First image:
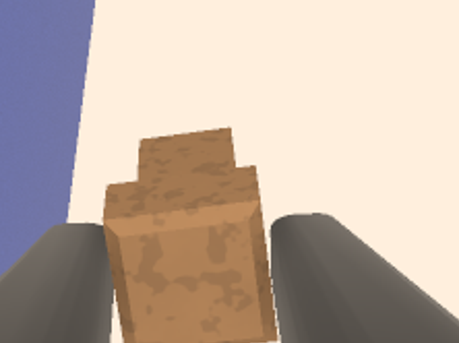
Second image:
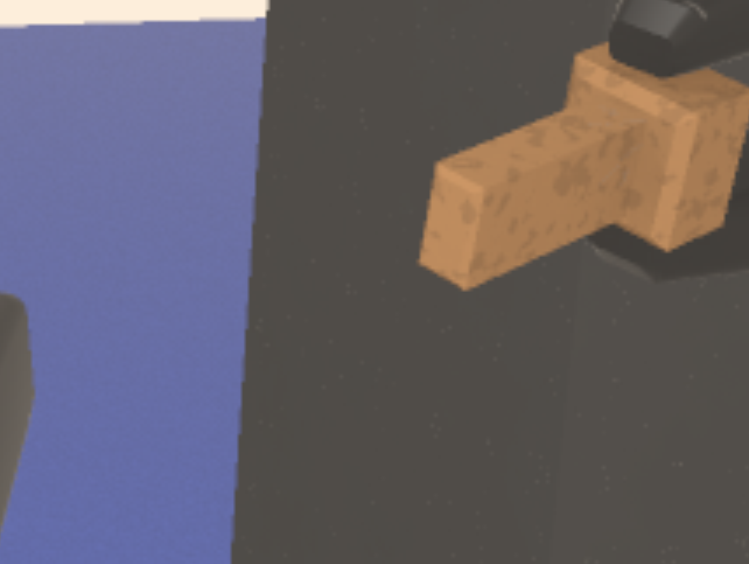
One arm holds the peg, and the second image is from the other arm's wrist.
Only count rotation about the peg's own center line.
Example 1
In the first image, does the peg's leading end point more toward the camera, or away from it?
away
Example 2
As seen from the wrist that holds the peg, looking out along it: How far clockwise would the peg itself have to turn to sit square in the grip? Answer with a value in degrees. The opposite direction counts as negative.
+6
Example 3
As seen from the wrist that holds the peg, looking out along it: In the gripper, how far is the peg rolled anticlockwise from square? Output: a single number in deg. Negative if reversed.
+6
